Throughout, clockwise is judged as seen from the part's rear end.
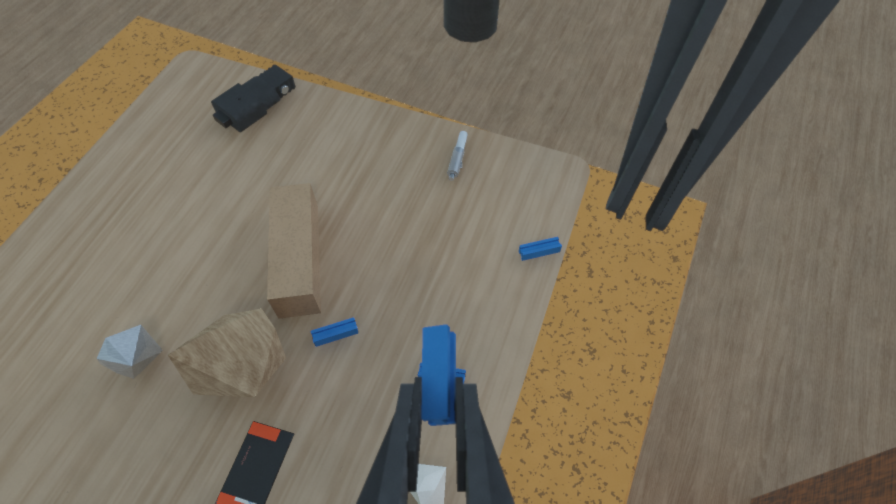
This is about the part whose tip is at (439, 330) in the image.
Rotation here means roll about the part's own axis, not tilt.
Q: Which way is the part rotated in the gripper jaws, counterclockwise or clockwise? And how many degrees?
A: counterclockwise, 19°
